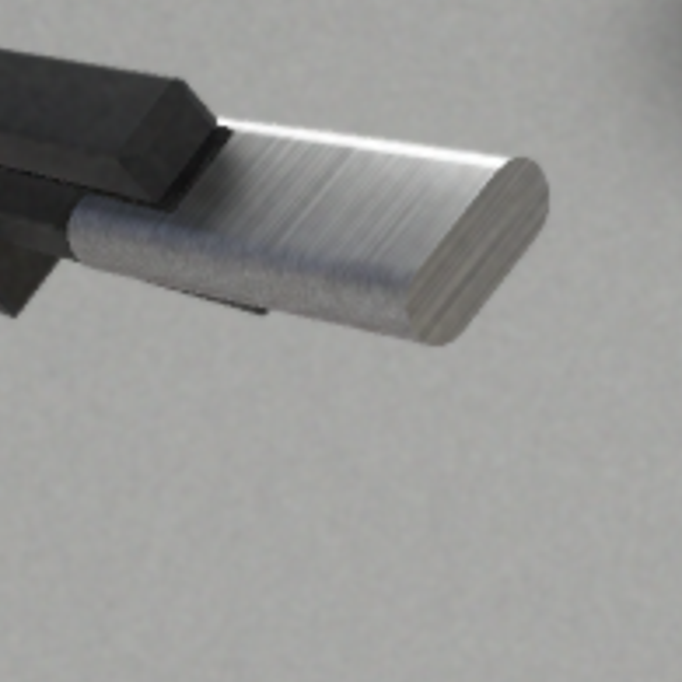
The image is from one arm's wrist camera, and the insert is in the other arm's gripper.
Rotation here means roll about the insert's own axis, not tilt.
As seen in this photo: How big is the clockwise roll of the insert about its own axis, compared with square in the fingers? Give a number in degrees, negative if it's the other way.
5
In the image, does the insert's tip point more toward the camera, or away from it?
Toward
